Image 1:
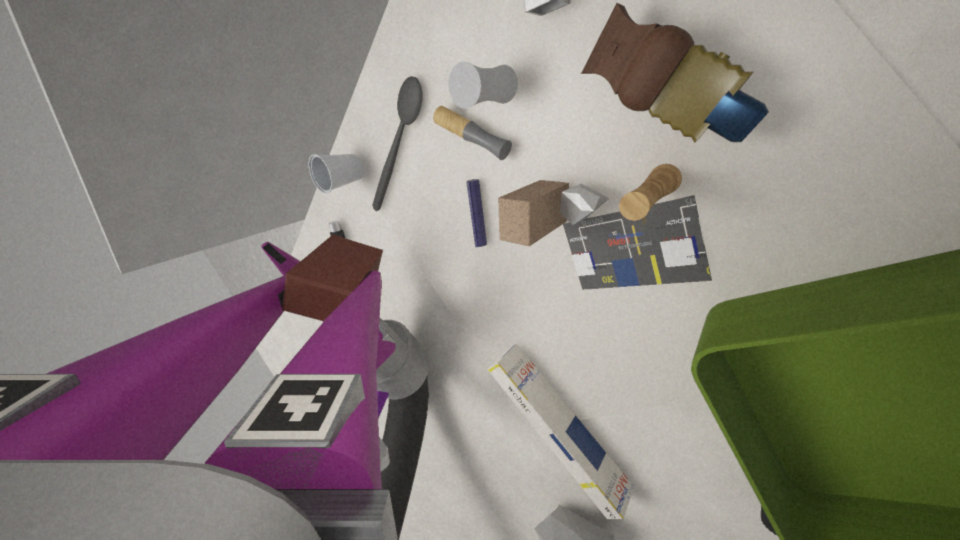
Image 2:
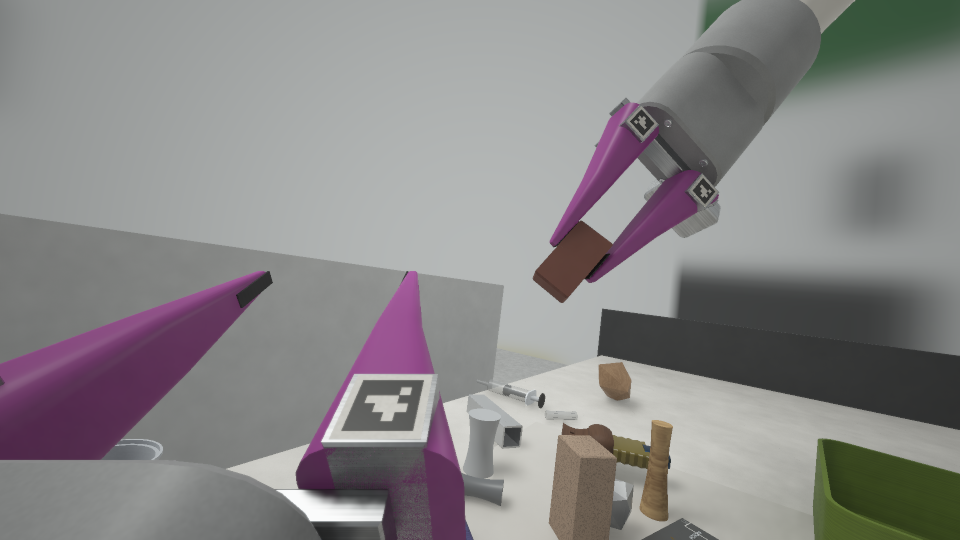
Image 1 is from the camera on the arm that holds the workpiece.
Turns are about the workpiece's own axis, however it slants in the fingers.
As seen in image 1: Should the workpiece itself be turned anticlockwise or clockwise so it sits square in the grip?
Anticlockwise
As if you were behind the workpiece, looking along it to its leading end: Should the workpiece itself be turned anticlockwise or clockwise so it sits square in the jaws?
Anticlockwise
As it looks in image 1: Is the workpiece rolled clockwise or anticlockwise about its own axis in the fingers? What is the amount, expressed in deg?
Clockwise, 19 deg
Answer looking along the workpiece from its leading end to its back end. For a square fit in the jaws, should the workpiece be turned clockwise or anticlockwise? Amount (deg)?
Clockwise, 19 deg
